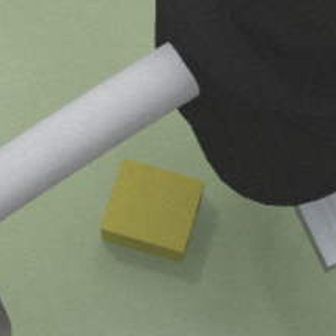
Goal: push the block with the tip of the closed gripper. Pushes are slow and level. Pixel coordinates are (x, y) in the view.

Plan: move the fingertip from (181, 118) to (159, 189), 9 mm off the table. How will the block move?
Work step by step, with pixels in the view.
In the view, it goes mostly down.
The center of mass is at (152, 211).
The push's line passes through the center of mass.
Pushing down, through the center of mass, slides it with almost no turn.
Answer: It slides along with almost no turn.
